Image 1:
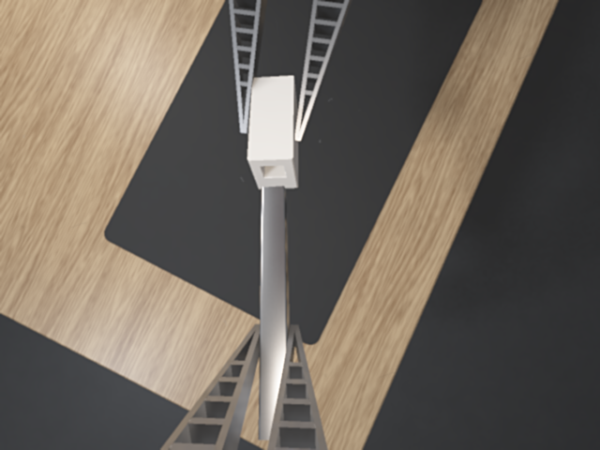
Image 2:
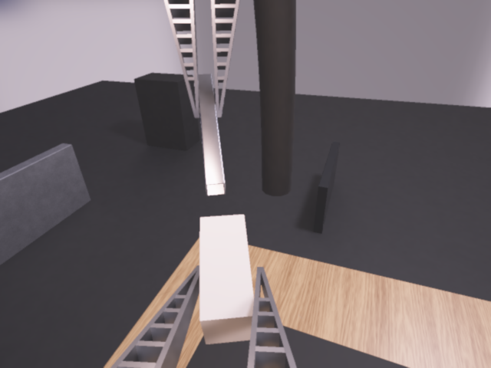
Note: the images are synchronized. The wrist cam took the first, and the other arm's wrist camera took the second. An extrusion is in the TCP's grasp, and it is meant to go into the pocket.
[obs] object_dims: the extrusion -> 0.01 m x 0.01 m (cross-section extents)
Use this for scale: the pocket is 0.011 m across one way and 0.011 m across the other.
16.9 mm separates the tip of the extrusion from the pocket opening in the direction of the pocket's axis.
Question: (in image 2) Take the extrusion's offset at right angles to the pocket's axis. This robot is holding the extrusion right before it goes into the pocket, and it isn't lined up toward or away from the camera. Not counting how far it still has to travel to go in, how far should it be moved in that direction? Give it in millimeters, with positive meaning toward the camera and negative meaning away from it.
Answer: -11.5 mm
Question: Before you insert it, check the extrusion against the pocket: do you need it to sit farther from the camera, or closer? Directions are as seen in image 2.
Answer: Farther
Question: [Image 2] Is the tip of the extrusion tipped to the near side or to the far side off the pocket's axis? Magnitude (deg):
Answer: far side, 5.0 deg
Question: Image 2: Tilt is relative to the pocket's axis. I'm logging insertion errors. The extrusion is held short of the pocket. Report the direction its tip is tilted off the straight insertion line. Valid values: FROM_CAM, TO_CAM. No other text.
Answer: FROM_CAM
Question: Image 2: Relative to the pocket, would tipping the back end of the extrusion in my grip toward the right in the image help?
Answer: Yes
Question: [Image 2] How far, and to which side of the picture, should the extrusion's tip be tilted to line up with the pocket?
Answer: 2.5° to the left
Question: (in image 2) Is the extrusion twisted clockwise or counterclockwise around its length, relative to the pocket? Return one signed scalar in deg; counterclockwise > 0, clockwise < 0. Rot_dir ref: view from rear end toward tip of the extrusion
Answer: 0.0
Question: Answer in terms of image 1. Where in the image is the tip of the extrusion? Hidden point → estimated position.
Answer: (274, 192)
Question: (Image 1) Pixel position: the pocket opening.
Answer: (273, 172)
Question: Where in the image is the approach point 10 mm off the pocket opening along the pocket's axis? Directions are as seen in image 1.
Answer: (273, 190)
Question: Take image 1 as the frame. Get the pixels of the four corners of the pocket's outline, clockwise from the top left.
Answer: (260, 166), (283, 165), (286, 177), (264, 177)
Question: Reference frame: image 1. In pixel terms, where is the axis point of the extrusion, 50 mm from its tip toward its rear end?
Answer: (274, 303)
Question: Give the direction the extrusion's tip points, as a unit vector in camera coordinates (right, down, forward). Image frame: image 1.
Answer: [-0.03, -0.89, 0.45]
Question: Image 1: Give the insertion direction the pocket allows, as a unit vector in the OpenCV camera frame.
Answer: [0.00, -0.93, 0.37]
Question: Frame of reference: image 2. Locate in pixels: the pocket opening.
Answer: (222, 229)
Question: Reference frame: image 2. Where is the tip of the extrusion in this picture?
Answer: (215, 189)
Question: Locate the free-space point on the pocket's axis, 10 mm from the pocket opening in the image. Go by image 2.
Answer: (221, 213)
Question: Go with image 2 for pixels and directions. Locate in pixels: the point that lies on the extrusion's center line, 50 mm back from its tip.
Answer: (209, 124)
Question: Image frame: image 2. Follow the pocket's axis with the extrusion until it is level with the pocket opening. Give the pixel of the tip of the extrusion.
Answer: (216, 216)
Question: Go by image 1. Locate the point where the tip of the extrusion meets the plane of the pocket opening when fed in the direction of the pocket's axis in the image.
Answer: (275, 159)
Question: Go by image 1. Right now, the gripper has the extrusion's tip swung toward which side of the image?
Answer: Left
